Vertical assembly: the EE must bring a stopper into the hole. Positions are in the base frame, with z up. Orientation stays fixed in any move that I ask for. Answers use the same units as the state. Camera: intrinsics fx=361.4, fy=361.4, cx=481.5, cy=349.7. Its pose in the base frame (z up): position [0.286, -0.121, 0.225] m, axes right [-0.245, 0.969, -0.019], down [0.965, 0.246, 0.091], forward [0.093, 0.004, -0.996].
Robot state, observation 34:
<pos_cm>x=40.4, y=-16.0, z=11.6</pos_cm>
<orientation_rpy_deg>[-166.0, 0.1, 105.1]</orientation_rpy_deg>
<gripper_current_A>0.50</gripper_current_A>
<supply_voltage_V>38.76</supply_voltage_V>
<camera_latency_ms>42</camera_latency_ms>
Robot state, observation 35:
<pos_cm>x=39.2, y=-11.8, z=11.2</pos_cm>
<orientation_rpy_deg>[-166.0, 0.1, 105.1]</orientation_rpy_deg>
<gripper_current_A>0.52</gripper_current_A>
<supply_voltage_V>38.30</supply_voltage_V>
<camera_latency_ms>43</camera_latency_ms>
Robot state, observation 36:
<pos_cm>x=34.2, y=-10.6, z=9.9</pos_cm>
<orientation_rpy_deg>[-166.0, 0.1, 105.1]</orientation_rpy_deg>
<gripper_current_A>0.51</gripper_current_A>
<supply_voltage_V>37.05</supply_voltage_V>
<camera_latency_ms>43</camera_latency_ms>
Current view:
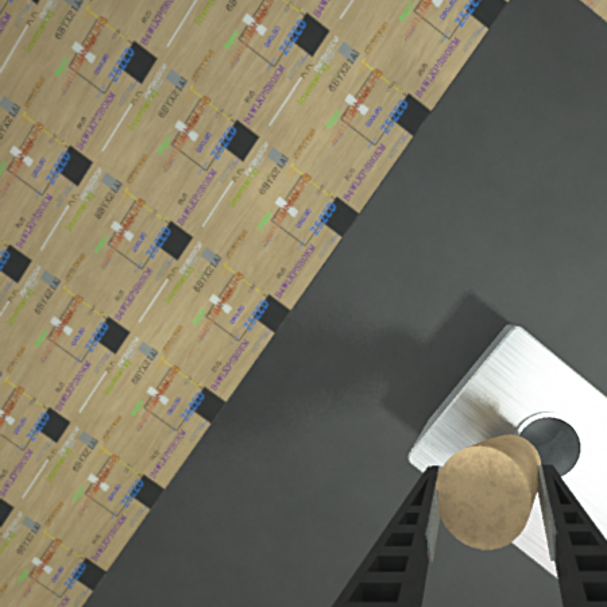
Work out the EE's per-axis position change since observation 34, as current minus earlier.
x=-6.2, y=5.4, z=-1.7
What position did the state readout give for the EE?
x=34.2, y=-10.6, z=9.9
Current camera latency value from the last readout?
43 ms
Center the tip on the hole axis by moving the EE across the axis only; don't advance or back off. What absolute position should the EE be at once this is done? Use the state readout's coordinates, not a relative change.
x=33.5, y=-8.9, z=9.9
